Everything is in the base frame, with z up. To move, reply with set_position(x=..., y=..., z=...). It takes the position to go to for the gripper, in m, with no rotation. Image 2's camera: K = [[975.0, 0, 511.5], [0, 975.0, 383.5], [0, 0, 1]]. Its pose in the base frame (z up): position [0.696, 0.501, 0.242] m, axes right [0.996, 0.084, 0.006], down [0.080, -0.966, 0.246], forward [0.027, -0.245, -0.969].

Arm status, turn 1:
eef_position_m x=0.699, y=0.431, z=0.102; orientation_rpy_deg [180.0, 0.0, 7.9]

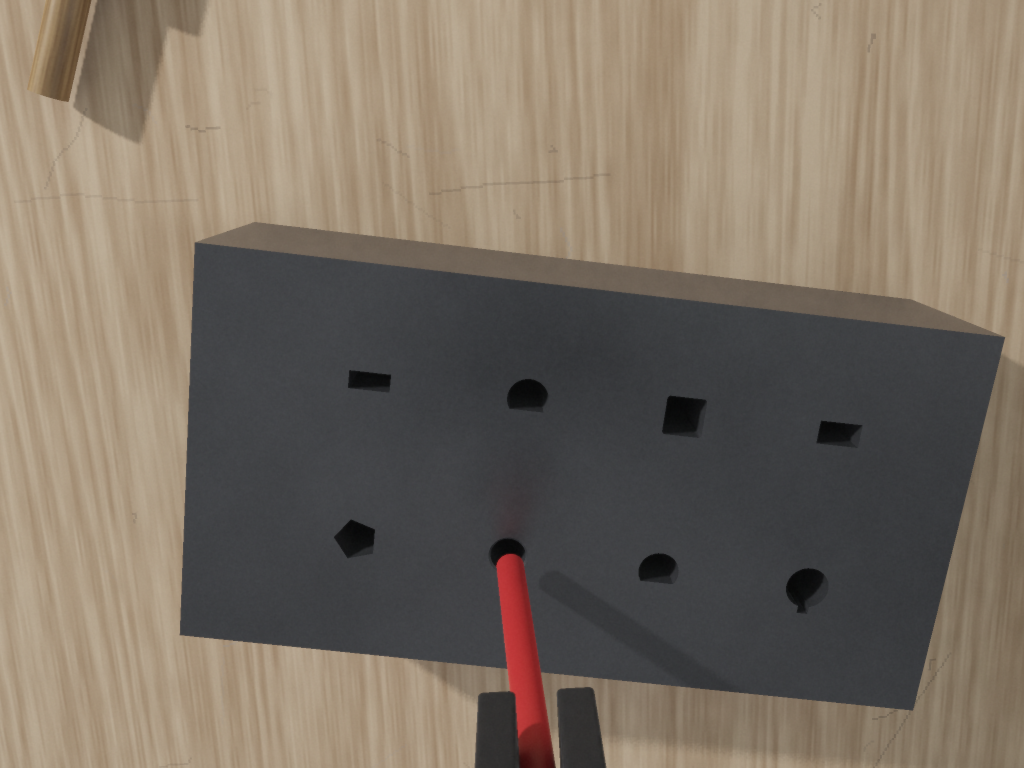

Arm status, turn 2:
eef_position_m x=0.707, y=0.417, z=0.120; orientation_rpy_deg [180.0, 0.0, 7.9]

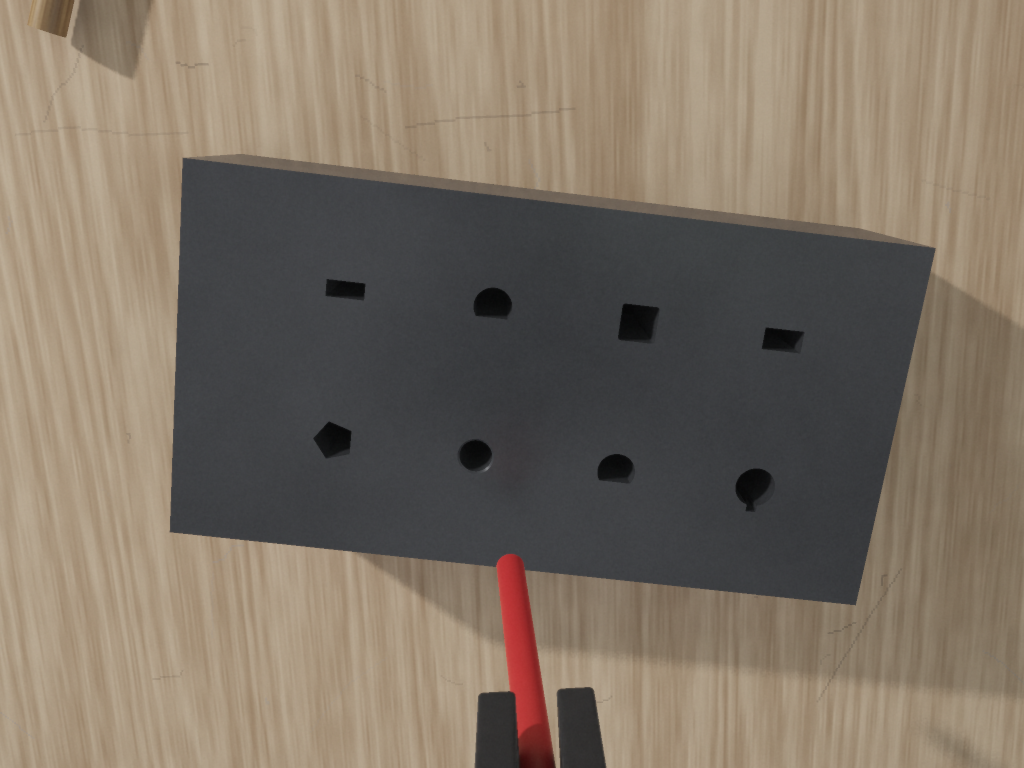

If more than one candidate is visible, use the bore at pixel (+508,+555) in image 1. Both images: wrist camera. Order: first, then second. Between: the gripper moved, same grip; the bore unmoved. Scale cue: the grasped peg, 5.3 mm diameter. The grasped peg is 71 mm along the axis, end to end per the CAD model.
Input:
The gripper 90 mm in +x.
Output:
set_position(x=0.797, y=0.417, z=0.120)
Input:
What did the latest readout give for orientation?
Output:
[180.0, 0.0, 7.9]
